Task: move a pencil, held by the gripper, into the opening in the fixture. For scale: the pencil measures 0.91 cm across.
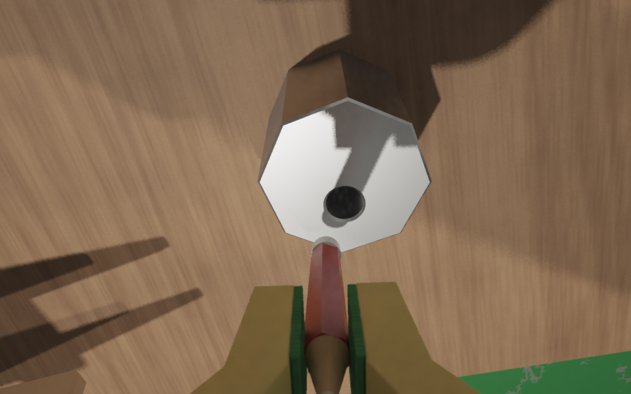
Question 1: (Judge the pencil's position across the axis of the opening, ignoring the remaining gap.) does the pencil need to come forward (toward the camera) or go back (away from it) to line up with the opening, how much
forward, 7.0 mm
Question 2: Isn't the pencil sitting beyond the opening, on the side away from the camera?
Yes
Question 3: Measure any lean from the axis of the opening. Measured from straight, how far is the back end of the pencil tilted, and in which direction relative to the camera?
21°, toward the camera
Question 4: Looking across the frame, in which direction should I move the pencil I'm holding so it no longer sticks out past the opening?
To the right.
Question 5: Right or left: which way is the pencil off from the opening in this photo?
It's off to the left.
